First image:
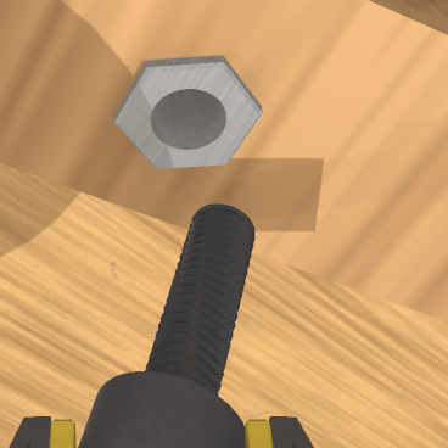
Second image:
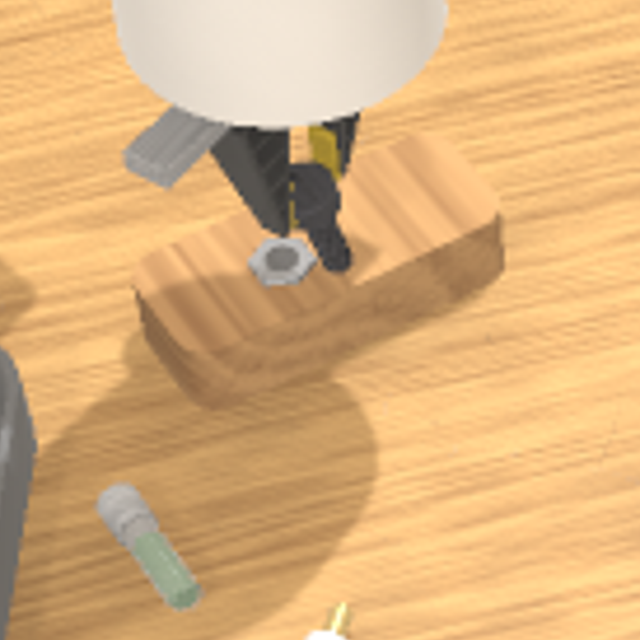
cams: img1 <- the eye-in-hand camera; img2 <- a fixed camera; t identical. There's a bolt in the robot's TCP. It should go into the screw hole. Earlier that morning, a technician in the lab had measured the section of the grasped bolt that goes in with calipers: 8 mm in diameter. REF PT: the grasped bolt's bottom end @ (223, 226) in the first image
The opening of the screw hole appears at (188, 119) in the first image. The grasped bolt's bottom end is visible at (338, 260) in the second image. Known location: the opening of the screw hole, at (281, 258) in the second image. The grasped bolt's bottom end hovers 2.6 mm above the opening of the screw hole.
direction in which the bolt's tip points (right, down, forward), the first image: [0.28, -0.51, 0.82]
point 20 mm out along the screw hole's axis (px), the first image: (201, 247)
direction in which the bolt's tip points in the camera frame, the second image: [0.15, 0.38, 0.91]
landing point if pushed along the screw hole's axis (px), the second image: (339, 268)
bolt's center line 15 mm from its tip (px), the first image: (197, 324)
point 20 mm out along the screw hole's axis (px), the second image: (271, 200)
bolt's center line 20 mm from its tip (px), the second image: (318, 219)
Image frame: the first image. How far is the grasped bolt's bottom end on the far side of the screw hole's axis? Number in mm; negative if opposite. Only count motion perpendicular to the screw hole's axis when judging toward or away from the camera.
+14.7
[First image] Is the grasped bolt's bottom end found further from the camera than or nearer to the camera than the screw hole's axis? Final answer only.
further
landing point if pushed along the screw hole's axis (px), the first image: (221, 211)
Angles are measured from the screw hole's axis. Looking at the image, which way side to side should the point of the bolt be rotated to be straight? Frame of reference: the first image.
Left
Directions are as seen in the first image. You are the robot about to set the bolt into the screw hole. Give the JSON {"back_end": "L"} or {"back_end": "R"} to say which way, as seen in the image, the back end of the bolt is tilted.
{"back_end": "L"}
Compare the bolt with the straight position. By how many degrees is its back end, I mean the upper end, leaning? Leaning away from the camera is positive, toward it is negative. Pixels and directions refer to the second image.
-13°
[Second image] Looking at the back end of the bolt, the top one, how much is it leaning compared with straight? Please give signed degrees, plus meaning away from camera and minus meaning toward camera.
-13°
